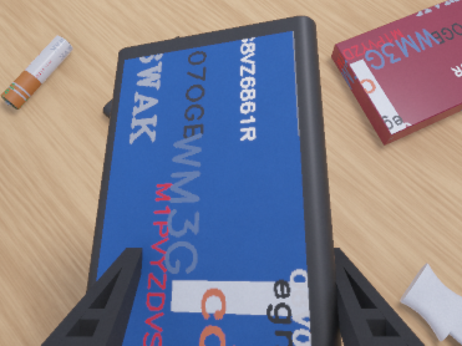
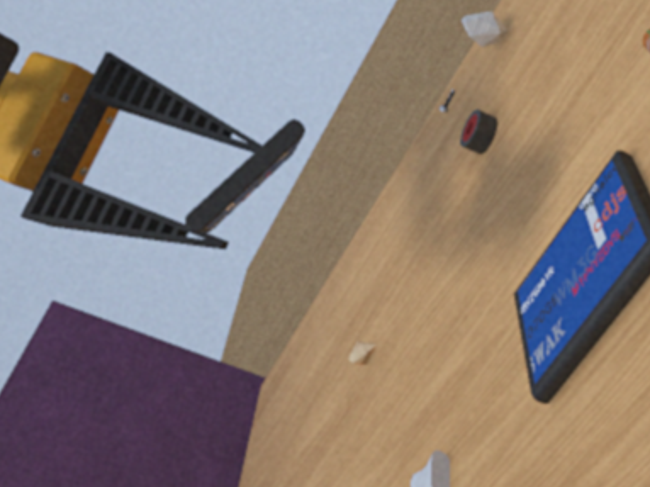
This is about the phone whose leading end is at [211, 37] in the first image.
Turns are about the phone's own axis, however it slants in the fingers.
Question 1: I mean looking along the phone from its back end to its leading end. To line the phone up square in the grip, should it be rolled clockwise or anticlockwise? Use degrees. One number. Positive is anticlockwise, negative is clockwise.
-25
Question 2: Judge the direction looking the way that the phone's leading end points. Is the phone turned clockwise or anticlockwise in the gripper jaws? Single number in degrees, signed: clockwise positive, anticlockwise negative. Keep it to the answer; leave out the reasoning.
-25
